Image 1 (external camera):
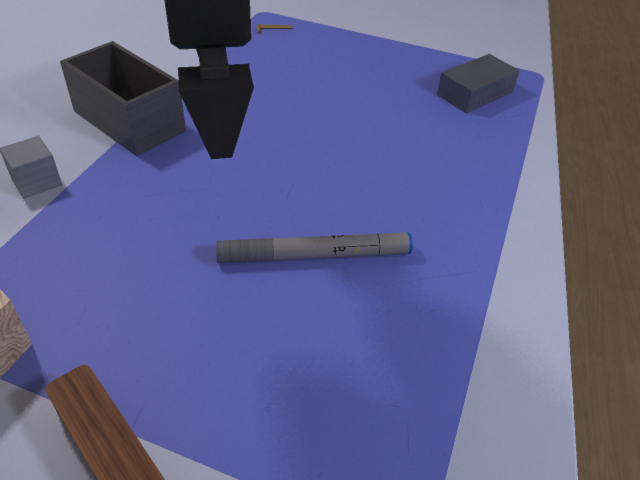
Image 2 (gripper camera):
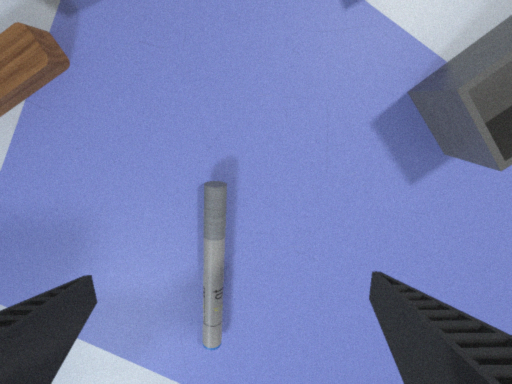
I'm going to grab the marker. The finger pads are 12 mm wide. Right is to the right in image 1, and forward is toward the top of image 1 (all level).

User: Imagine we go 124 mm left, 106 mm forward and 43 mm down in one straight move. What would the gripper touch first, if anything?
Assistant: Nothing
